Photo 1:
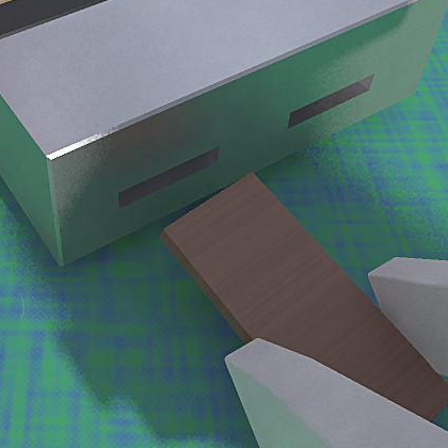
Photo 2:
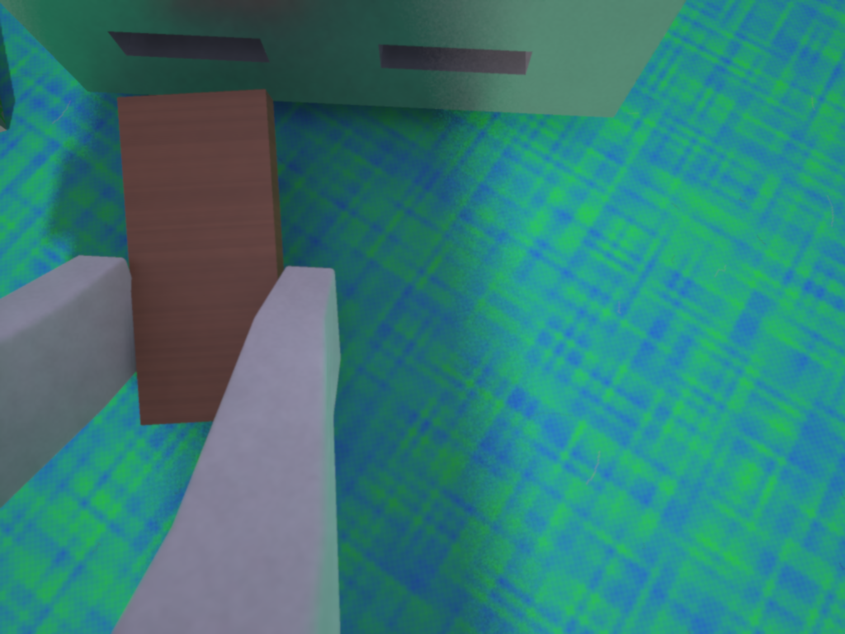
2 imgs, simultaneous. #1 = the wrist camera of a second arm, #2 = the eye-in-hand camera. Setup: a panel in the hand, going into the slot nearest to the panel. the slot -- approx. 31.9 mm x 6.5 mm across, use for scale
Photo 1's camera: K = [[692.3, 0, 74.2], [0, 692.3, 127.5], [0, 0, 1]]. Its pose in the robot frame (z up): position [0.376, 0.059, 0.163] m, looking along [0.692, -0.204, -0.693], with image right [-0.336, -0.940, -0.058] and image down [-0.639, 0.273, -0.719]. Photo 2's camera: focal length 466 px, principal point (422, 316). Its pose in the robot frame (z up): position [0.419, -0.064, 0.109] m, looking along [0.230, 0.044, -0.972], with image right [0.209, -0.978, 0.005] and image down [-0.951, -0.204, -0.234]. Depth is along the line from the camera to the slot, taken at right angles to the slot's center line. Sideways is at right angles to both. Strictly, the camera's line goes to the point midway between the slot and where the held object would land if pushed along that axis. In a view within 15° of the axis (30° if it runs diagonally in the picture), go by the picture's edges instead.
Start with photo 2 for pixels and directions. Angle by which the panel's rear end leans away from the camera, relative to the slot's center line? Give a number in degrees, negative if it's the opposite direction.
9.5

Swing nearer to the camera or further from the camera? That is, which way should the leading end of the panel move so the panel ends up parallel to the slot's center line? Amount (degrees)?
9.5° further

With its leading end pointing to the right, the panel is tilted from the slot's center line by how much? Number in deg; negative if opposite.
-13.1

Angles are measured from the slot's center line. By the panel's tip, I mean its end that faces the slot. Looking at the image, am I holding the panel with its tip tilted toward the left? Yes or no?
Yes

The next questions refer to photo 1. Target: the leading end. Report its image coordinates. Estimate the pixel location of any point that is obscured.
(206, 203)

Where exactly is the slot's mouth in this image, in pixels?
(169, 177)

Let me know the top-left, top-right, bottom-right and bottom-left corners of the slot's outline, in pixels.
(118, 193), (219, 145), (217, 162), (118, 209)

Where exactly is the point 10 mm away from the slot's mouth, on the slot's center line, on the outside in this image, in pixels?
(192, 201)

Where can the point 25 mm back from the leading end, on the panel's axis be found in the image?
(273, 281)

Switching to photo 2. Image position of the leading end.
(197, 98)

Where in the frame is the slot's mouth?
(191, 47)

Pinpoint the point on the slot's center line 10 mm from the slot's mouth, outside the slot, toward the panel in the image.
(182, 87)

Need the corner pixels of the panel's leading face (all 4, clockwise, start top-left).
(117, 96), (265, 88), (273, 99), (131, 107)

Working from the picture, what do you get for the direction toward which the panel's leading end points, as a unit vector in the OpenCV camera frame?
[-0.06, -1.00, -0.02]

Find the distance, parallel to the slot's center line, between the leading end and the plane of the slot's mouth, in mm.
12.0 mm

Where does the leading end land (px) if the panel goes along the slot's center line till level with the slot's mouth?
(206, 49)

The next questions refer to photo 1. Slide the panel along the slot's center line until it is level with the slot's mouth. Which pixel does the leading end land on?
(179, 173)
